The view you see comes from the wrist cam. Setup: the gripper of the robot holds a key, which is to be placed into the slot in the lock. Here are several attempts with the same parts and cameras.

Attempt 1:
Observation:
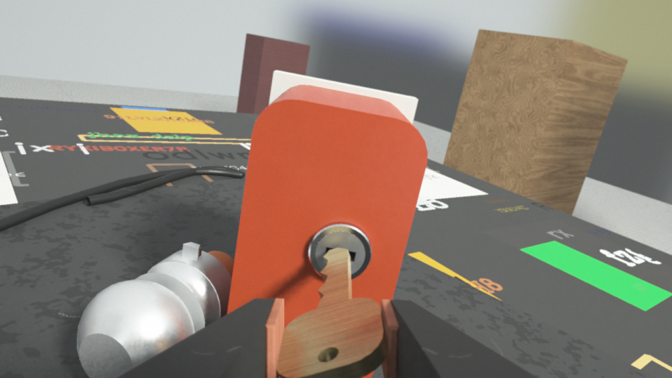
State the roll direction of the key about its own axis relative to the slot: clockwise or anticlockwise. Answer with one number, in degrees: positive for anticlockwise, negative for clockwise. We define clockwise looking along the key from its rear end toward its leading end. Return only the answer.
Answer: 30

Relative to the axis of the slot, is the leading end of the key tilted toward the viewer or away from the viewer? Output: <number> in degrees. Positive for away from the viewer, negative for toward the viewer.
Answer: 0

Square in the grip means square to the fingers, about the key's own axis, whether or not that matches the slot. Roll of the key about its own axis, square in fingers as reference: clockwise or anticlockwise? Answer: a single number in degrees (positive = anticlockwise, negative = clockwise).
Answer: 20

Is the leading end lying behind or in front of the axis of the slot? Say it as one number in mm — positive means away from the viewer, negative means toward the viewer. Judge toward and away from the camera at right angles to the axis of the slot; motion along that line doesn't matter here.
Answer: -1.3

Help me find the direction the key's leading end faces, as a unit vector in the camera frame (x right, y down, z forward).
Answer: [0.01, -0.29, 0.96]

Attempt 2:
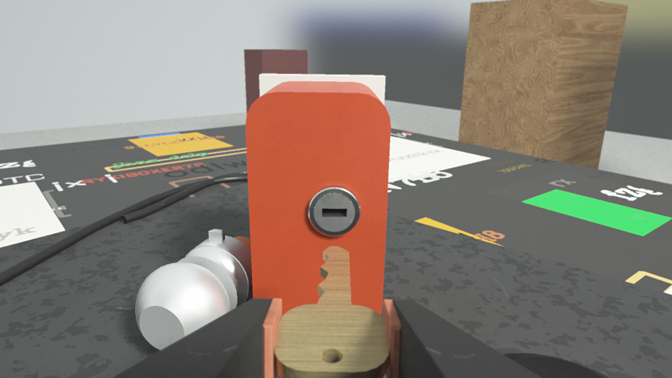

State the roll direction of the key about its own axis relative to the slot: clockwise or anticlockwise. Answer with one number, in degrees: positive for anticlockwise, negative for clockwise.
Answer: 0

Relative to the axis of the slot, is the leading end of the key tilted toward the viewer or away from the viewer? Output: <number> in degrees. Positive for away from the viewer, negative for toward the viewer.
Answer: -1

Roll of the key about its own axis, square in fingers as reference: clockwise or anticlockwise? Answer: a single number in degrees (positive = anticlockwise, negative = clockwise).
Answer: 0

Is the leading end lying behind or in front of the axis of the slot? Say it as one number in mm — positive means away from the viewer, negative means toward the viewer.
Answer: -0.2

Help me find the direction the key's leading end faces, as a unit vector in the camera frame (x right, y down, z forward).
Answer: [0.01, -0.31, 0.95]

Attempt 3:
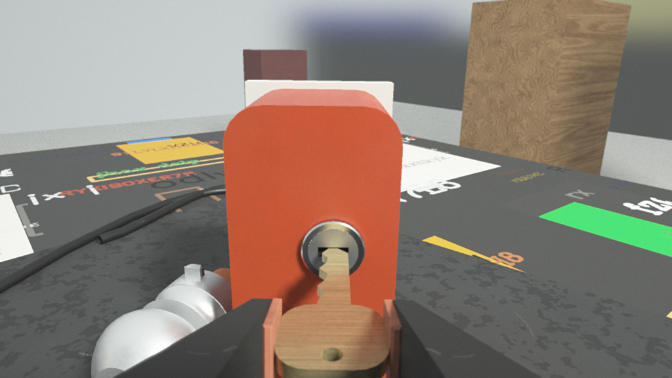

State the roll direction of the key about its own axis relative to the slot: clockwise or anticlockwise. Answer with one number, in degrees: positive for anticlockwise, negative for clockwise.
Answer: 0

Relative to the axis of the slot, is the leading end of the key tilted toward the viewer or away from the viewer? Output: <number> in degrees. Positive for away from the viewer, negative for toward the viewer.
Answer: 0

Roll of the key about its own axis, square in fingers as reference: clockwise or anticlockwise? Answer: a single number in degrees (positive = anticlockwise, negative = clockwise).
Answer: 0

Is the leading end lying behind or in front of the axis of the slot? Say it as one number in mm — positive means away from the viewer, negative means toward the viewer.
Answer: 0.0

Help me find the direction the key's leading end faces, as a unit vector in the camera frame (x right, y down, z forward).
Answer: [0.00, -0.30, 0.96]

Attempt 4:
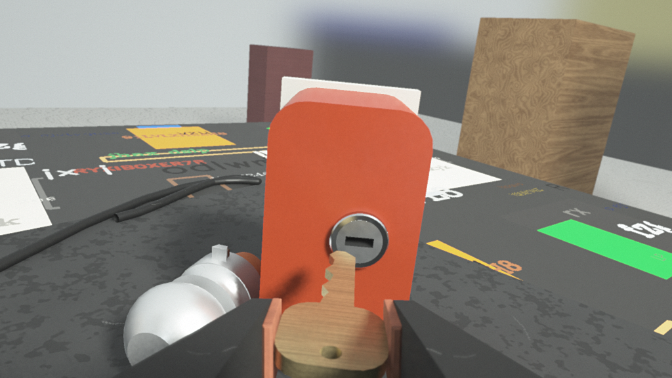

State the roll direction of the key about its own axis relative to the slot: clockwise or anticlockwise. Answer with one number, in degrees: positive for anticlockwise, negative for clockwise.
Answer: 0

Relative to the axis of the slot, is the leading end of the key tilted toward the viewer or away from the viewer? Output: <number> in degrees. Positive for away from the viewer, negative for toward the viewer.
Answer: 1

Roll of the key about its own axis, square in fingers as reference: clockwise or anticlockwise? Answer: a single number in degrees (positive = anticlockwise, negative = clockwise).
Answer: -5

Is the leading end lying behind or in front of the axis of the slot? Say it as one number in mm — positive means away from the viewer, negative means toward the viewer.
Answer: -1.1

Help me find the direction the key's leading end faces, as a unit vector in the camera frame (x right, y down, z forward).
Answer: [0.05, -0.27, 0.96]

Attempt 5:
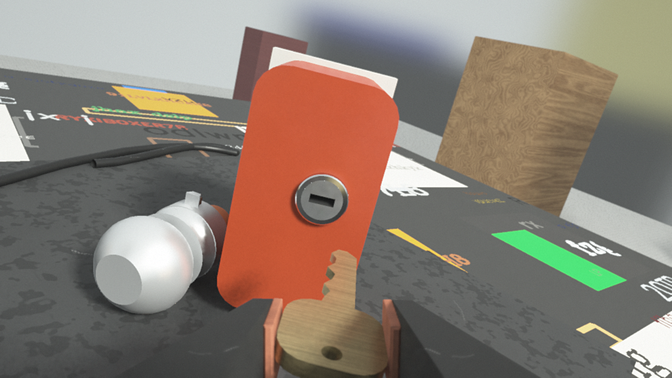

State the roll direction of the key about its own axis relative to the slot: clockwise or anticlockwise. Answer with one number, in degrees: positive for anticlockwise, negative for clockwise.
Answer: 0

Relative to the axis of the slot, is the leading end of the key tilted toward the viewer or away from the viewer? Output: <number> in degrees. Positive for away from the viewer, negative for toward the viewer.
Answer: 1

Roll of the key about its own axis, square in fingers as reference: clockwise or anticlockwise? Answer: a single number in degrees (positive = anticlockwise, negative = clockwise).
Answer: -13

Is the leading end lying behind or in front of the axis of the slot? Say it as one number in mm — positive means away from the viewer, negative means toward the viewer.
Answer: 5.8

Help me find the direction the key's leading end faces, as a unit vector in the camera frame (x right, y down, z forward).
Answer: [0.06, -0.28, 0.96]

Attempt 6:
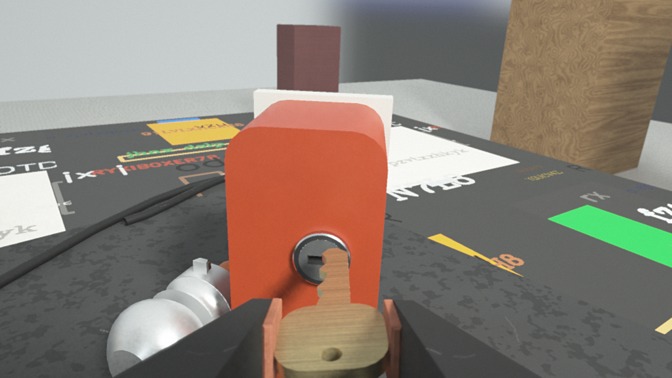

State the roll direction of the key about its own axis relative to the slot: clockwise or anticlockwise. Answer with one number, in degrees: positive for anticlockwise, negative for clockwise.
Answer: 6

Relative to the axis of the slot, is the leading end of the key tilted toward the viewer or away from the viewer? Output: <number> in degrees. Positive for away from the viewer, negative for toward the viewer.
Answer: 4

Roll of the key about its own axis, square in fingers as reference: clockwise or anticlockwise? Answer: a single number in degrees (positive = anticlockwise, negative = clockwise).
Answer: 5

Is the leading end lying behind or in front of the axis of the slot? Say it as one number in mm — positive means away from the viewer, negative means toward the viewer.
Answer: -8.9

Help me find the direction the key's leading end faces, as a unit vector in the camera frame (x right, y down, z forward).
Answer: [0.00, -0.30, 0.96]

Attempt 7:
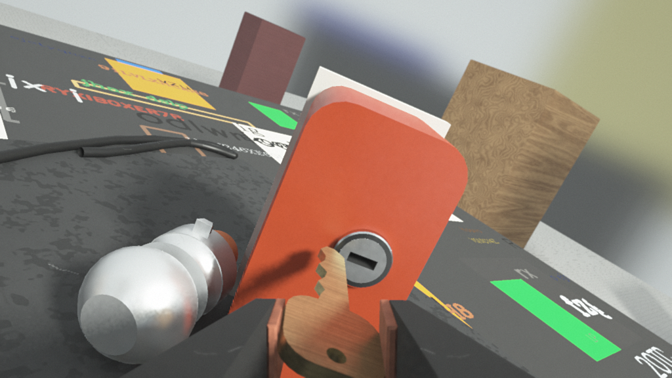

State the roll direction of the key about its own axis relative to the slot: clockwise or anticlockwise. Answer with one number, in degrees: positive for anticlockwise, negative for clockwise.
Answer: -1

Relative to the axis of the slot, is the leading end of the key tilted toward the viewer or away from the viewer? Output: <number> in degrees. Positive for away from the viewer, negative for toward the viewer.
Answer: 0

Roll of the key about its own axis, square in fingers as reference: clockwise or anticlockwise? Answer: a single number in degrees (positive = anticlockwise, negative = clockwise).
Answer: -24

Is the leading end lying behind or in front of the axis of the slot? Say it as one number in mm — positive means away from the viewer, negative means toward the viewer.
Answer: -5.1

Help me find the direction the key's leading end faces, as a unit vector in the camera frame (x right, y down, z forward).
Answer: [-0.03, -0.30, 0.95]

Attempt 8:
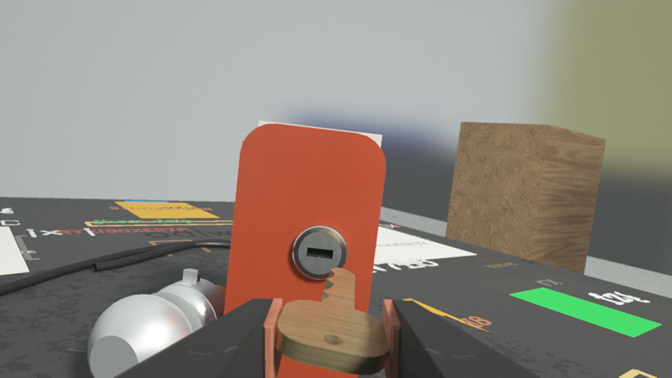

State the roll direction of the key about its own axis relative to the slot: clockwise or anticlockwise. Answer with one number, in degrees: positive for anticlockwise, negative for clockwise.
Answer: -5

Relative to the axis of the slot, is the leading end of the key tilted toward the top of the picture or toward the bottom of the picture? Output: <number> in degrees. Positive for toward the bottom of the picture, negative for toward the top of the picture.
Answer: -2

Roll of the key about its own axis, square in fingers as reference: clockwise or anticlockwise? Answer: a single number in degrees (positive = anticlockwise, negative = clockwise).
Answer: -11

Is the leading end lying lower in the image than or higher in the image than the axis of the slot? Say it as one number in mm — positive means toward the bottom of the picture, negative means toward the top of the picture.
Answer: 0.8

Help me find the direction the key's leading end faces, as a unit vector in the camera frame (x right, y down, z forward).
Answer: [0.05, -0.12, 0.99]
